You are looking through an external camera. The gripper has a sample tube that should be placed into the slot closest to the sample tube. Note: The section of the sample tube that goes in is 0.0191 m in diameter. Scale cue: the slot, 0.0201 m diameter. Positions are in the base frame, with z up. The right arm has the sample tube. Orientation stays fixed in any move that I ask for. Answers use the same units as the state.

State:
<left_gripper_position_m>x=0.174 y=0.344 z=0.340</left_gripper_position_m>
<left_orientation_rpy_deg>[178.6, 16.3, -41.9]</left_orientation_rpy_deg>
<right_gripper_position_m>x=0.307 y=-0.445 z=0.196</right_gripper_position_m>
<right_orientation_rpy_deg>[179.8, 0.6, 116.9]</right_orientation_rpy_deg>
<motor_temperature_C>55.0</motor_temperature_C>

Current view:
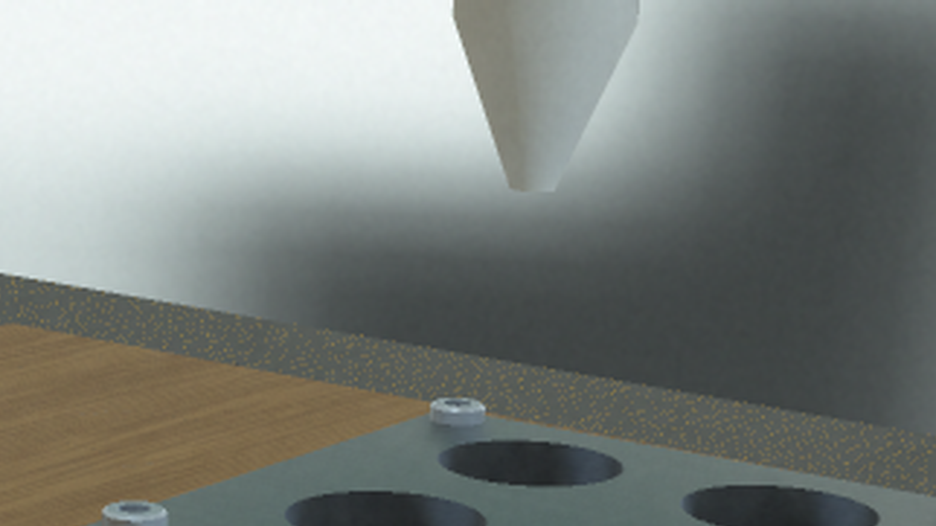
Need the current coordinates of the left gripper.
x=0.174 y=0.344 z=0.340
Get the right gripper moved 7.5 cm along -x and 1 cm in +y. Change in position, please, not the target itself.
x=-0.075 y=0.010 z=0.000
